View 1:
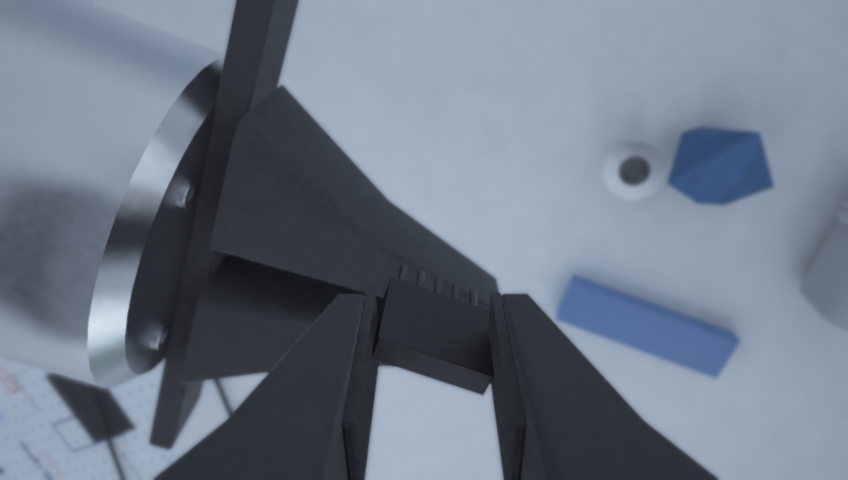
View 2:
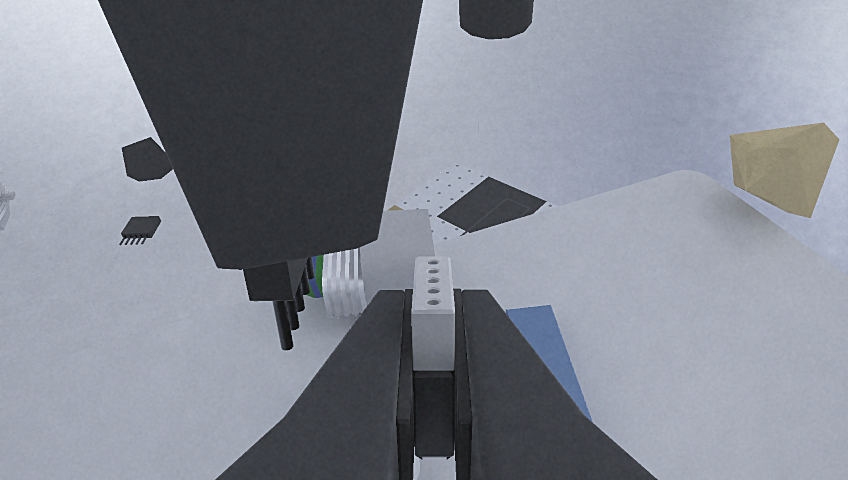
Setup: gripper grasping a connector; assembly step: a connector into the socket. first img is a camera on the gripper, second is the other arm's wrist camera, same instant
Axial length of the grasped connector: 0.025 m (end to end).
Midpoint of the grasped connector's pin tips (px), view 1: (438, 279)
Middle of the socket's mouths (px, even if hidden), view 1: (461, 349)
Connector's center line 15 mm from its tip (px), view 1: (435, 326)
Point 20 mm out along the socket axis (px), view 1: (479, 425)
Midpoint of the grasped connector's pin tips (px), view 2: (299, 308)
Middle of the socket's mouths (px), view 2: (433, 280)
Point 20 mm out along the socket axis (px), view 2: (431, 141)
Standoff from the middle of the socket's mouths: 1.5 mm
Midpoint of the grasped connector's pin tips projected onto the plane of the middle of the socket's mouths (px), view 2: (300, 319)
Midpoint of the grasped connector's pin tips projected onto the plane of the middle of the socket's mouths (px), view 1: (437, 274)
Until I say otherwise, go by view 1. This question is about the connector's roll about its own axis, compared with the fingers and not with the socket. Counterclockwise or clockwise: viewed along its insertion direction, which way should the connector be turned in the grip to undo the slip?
It should be turned counterclockwise in the grip.
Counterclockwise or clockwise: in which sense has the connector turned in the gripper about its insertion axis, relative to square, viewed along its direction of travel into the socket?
Clockwise
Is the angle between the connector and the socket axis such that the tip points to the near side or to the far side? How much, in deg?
6° to the far side
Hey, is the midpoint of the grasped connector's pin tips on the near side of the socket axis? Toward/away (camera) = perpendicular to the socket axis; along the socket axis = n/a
Yes
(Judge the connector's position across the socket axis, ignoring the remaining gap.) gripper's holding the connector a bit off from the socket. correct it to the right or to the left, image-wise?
to the right
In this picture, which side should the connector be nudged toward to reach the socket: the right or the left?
It should be nudged toward the right.
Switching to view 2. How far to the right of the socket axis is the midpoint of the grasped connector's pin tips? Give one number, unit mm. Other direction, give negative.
-17.9
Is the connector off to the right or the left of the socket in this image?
The left
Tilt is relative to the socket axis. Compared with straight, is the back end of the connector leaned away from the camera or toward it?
Toward the camera
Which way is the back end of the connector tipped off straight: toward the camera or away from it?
The back end is tipped toward the camera.
